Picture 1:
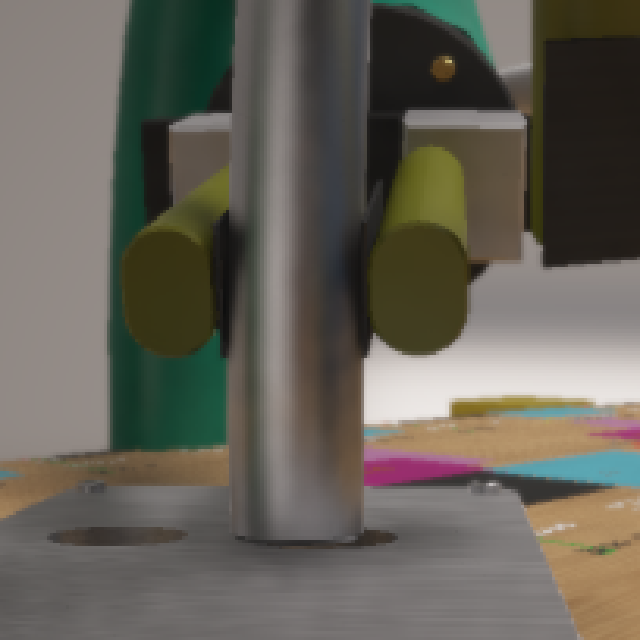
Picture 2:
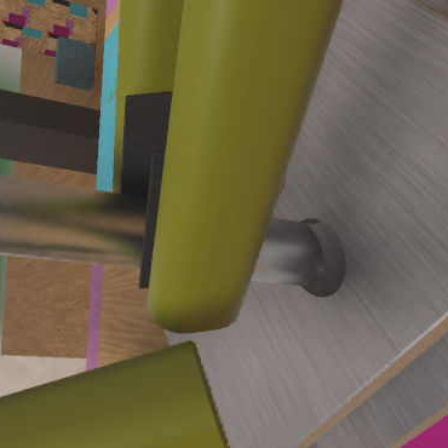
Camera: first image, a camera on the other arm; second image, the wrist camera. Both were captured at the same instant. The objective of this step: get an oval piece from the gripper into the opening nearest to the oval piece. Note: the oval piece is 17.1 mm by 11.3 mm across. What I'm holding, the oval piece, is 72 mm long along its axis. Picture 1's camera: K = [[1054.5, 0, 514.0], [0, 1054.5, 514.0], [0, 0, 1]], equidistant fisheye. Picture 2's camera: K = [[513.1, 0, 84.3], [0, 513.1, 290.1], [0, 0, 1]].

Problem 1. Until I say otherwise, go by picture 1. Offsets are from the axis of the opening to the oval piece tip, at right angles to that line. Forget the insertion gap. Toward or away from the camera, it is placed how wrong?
Too much toward the camera

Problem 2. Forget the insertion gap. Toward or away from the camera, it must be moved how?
Away from the camera

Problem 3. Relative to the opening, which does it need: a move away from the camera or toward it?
away

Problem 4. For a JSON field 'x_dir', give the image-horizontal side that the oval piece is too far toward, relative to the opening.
left

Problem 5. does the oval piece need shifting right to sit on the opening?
yes
